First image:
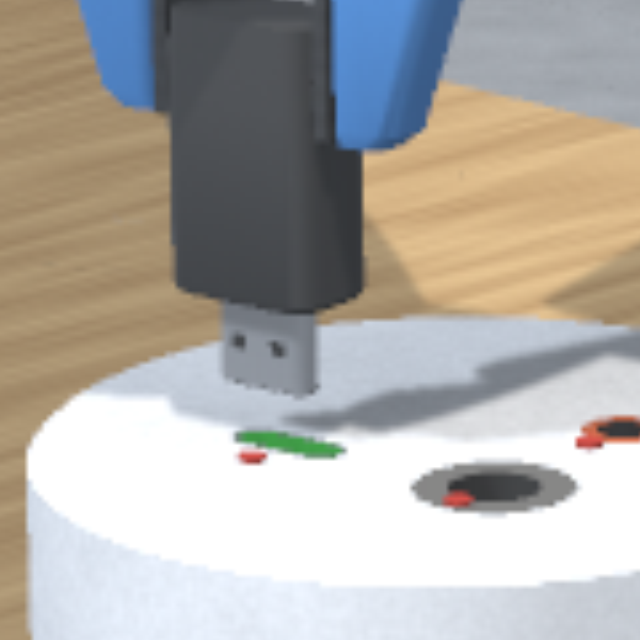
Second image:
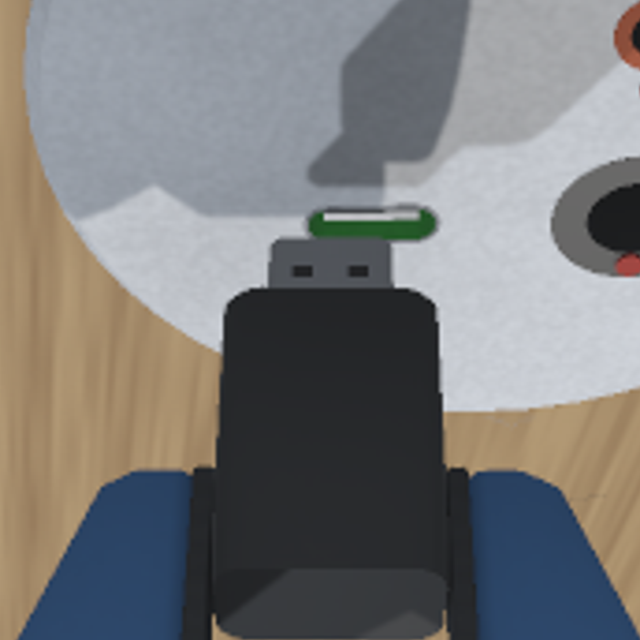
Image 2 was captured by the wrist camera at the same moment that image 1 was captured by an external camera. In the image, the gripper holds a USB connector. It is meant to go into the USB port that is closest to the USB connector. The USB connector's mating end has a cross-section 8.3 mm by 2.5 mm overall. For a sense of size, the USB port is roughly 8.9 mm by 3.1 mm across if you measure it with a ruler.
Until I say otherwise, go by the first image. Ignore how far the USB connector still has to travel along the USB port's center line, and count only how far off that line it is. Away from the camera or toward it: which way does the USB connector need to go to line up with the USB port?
toward
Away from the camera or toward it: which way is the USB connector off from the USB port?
away
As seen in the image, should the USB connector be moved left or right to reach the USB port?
Right
